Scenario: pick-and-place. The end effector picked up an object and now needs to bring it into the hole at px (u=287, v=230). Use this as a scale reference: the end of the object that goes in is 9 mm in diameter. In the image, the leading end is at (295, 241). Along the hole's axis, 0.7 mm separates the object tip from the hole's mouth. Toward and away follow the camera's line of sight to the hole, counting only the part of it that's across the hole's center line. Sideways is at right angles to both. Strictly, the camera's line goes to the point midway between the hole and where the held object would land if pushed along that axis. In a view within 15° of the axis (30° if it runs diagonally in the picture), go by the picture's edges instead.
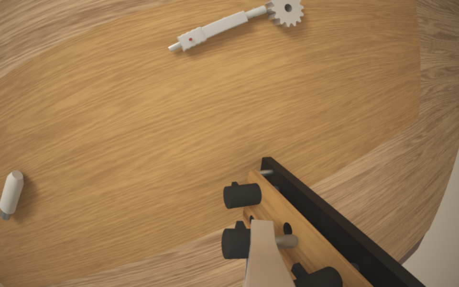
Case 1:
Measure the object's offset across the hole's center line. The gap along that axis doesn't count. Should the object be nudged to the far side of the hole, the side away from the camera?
Yes
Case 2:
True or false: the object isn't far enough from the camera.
True
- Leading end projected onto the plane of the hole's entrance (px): (296, 240)
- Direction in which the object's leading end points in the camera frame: [0.95, 0.12, 0.27]
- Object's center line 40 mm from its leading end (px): (233, 243)
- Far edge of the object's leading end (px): (292, 241)
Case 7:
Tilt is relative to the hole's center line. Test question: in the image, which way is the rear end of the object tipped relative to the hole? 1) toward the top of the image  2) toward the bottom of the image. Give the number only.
1
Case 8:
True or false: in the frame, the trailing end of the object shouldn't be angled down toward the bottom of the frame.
False
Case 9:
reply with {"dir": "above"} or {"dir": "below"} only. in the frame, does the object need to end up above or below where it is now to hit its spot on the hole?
{"dir": "above"}
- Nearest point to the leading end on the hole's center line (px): (286, 230)
